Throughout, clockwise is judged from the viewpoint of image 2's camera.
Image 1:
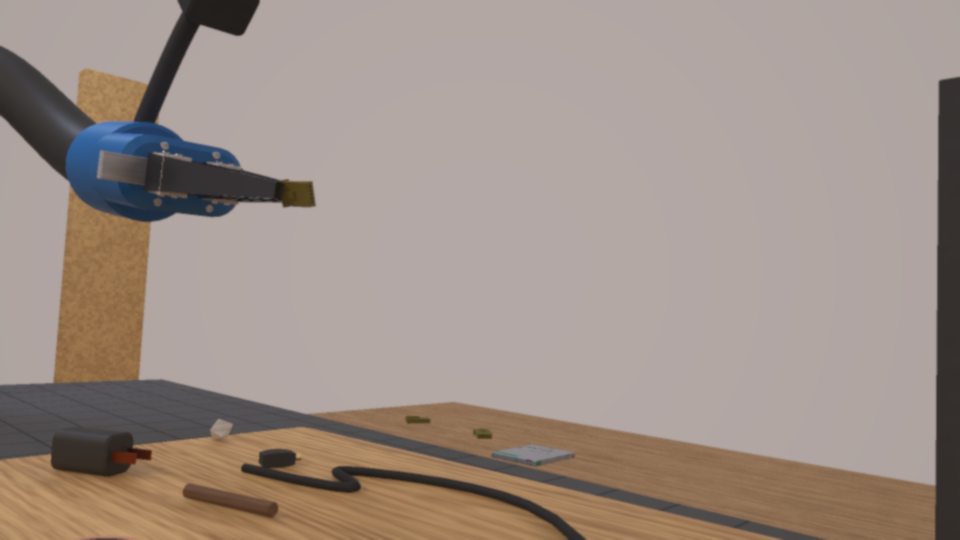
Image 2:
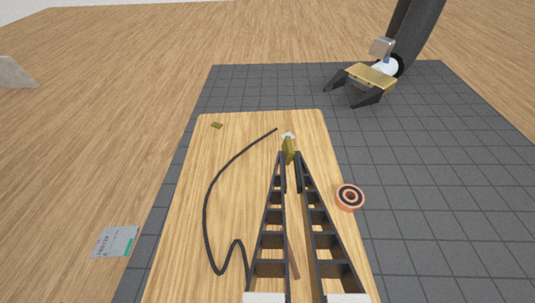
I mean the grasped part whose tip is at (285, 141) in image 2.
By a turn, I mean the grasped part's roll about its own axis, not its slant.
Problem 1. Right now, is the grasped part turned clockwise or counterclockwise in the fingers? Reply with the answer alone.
clockwise
